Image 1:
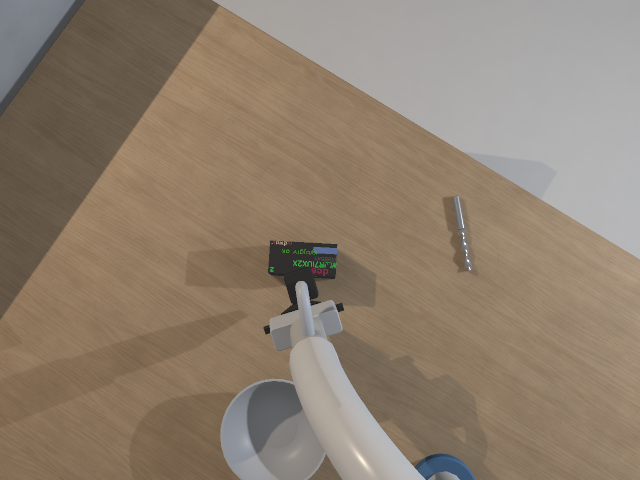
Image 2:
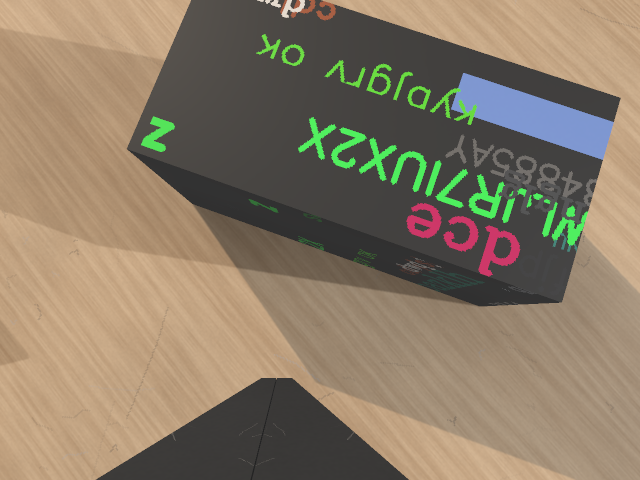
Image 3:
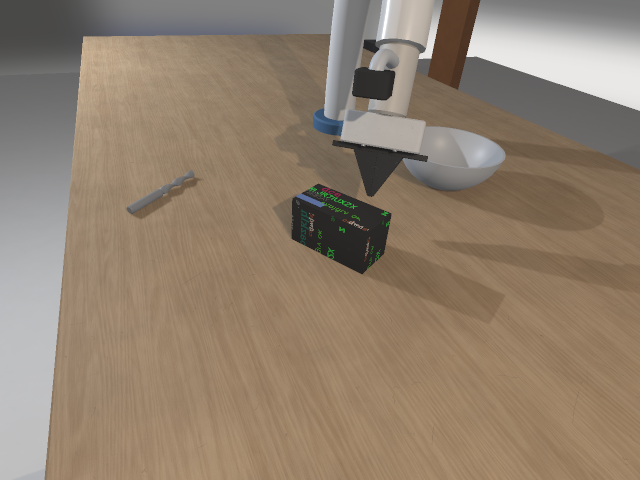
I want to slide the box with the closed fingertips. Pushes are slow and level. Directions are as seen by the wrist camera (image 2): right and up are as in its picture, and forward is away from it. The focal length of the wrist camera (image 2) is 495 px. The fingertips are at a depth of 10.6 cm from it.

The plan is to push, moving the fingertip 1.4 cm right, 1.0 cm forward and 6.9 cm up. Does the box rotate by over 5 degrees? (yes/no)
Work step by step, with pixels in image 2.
The push goes from (277, 398) to (339, 89).
In image 2, it goes mostly up.
The center of mass is at (364, 161). Projected to the push's height, it's at (368, 146).
The push's line passes left of the center of mass.
Pushing up, left of the center of mass, turns it clockwise.
Answer: yes
